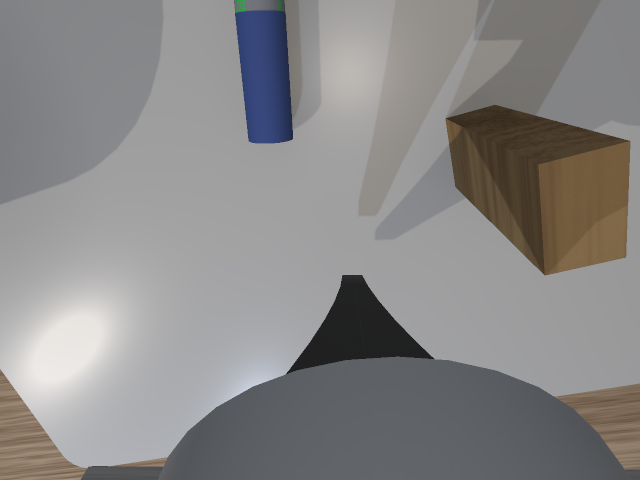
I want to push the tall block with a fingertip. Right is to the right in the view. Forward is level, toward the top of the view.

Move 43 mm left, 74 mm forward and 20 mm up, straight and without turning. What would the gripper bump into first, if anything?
Nothing

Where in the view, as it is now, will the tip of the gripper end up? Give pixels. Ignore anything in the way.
(213, 84)
